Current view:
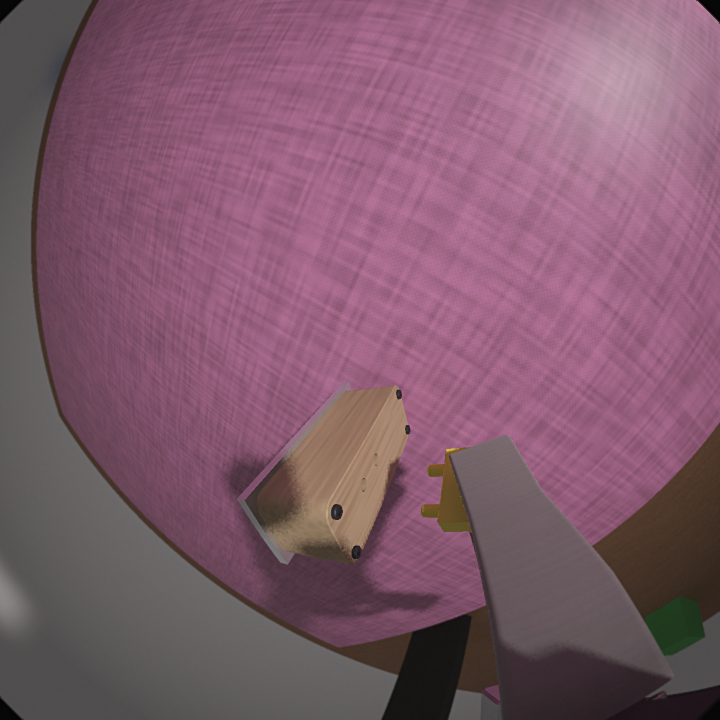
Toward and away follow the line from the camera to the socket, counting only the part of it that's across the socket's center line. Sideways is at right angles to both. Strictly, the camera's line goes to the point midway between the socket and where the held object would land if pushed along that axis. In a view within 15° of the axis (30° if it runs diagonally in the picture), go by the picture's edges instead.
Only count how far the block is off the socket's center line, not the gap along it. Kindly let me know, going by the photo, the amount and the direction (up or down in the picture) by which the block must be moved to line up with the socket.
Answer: Up, 7.3 mm
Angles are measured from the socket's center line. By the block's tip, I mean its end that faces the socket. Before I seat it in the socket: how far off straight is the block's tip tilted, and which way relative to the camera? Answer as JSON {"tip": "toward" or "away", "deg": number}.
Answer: {"tip": "away", "deg": 3}
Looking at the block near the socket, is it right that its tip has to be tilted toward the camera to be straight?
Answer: Yes
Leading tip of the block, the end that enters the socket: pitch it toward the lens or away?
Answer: Toward the lens
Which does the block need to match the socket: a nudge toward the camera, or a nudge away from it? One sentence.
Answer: It needs a nudge away from the camera.
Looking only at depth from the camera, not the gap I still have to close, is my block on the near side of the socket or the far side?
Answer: It's on the near side.
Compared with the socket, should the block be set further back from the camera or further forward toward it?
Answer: Further back
